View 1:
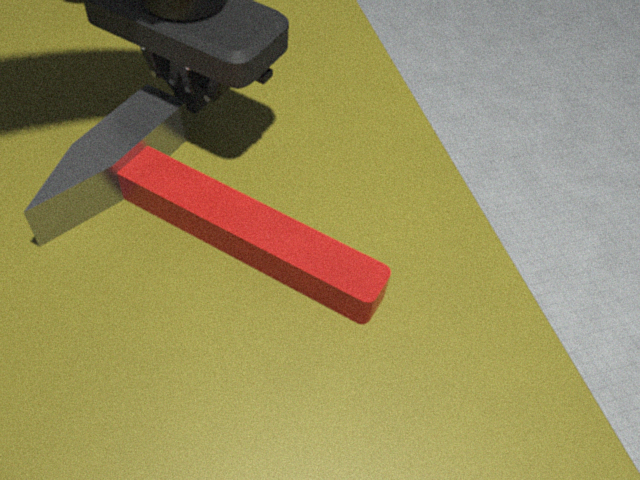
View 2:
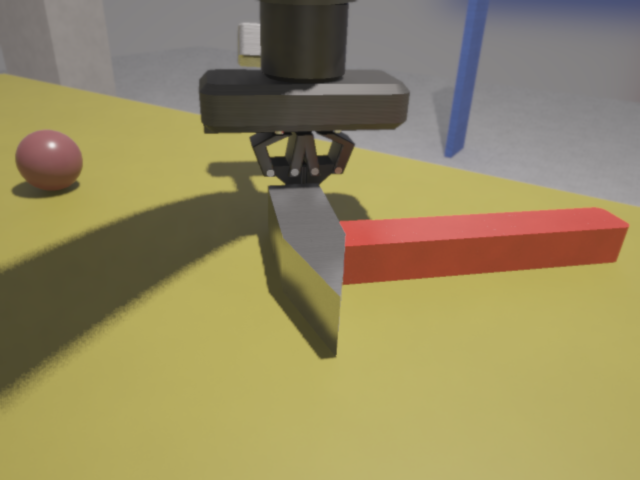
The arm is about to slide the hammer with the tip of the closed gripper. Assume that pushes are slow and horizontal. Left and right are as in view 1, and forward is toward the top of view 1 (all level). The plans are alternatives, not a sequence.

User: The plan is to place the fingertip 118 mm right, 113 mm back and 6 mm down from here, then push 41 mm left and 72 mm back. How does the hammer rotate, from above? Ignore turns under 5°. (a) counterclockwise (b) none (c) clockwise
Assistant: c

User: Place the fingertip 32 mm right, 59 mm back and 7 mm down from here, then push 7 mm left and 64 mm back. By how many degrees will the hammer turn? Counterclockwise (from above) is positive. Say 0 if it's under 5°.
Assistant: -33

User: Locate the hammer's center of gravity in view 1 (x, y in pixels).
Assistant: (130, 160)

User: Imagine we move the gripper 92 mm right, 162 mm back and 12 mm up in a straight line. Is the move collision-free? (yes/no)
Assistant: no

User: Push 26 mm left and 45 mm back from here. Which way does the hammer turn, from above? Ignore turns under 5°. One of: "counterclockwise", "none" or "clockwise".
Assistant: none

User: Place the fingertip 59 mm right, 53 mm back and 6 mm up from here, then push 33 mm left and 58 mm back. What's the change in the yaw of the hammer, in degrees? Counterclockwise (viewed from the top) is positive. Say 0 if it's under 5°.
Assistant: -23

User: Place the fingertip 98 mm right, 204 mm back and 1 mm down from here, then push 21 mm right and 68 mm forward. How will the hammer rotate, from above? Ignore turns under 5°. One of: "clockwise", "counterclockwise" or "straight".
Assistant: counterclockwise

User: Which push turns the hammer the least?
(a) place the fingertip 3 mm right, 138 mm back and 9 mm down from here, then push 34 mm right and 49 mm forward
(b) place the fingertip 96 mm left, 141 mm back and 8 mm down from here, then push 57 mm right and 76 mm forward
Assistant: (b)

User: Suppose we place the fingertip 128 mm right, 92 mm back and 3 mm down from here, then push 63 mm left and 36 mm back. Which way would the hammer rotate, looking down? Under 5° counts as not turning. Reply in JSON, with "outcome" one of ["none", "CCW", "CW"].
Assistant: {"outcome": "CW"}

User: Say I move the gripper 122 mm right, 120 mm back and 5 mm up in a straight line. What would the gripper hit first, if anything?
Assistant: The hammer

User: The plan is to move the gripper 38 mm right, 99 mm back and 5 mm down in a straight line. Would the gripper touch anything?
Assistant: Yes.
